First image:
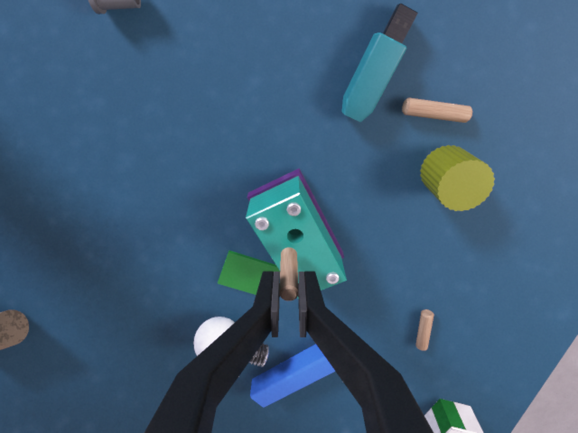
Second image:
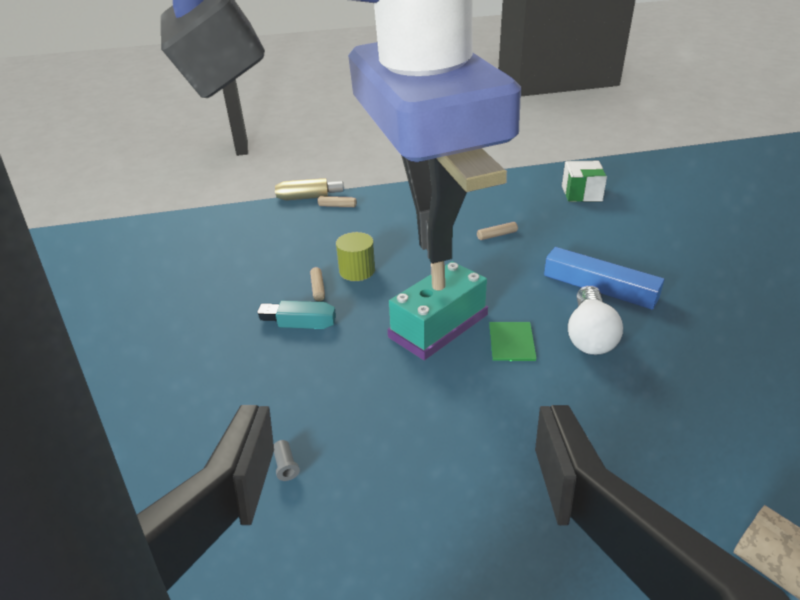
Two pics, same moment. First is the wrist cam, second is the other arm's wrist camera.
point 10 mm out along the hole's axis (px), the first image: [295, 247]
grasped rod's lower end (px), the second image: [439, 287]
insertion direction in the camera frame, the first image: [0.00, -0.46, 0.89]
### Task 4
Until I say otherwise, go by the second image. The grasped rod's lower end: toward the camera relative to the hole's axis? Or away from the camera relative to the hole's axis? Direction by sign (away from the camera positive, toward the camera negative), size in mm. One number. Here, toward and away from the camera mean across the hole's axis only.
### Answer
-0.5
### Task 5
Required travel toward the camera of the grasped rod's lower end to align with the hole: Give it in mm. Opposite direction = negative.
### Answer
-0.5
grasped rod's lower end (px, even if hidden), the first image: [289, 253]
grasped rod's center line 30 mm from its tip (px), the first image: [289, 294]
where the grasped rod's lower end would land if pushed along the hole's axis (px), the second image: [438, 293]
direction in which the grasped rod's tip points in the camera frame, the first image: [0.00, -0.42, 0.91]
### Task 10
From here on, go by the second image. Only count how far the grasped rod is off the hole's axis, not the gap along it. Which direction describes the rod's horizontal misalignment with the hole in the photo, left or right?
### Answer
Right
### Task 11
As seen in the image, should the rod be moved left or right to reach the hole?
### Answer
Left
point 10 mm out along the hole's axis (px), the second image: [426, 279]
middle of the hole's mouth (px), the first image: [295, 236]
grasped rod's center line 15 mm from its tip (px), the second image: [437, 265]
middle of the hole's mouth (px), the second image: [426, 293]
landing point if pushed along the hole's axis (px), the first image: [289, 248]
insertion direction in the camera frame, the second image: [0.03, 0.79, 0.61]
